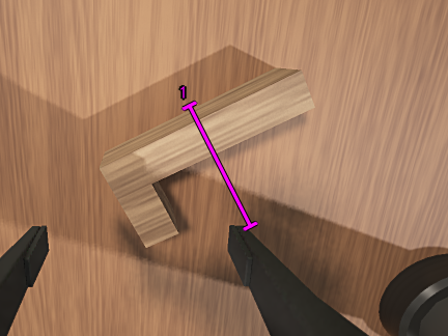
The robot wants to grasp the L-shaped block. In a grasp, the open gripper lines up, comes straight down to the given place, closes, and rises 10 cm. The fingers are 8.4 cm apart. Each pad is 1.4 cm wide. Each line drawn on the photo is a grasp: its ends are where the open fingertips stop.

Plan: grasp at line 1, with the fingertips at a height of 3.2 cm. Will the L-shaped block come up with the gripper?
No.
